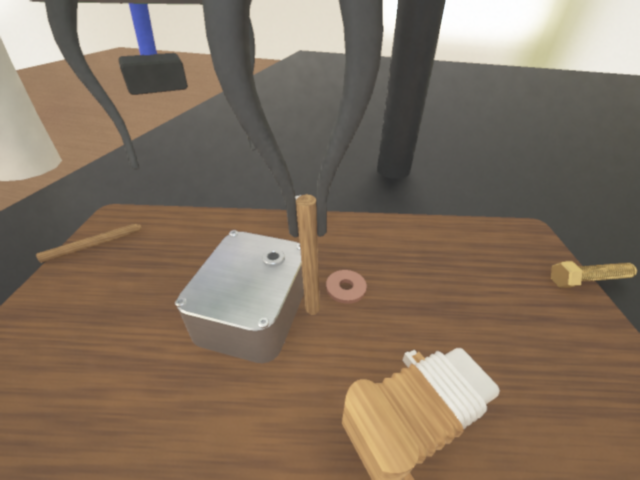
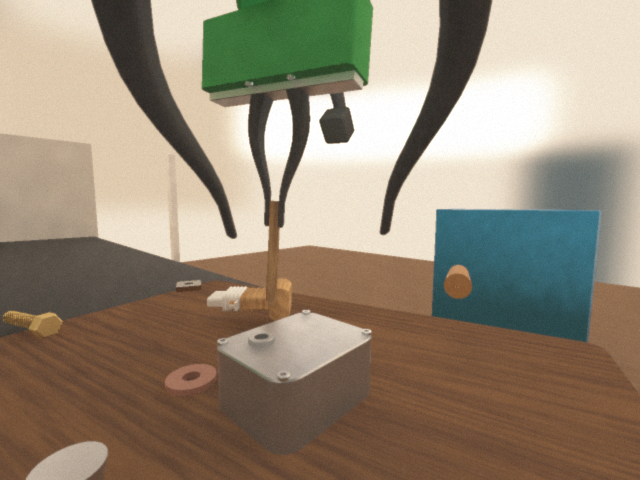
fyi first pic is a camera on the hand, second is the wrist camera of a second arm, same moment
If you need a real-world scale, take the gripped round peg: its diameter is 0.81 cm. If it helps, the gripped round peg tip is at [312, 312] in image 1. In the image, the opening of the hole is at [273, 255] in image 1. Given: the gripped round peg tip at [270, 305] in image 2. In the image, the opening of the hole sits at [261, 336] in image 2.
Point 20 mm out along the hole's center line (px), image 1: [270, 233]
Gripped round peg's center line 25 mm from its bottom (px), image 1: [311, 284]
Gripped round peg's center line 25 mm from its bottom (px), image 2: [272, 272]
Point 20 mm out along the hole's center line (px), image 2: [260, 302]
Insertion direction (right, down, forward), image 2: [0.00, 0.99, 0.11]
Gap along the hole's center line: 0.3 mm
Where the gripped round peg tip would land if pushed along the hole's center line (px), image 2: [270, 305]
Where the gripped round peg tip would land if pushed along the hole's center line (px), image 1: [312, 312]
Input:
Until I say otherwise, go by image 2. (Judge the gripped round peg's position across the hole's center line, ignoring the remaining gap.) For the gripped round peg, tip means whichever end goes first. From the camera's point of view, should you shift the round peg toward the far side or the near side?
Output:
The near side
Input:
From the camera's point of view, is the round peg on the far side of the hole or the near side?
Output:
The far side
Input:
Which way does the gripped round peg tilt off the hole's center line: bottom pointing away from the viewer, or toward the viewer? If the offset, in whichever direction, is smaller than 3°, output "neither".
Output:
neither
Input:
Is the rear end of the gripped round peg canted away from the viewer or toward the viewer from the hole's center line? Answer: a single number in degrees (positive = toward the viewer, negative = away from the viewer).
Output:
-1
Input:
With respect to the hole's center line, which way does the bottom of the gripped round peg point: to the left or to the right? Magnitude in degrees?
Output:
3° left
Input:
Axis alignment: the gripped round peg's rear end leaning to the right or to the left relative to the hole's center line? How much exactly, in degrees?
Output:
3° right
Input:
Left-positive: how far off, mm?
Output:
-6.5 mm
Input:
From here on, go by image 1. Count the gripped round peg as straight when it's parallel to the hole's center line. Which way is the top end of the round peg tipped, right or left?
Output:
It's tipped left.
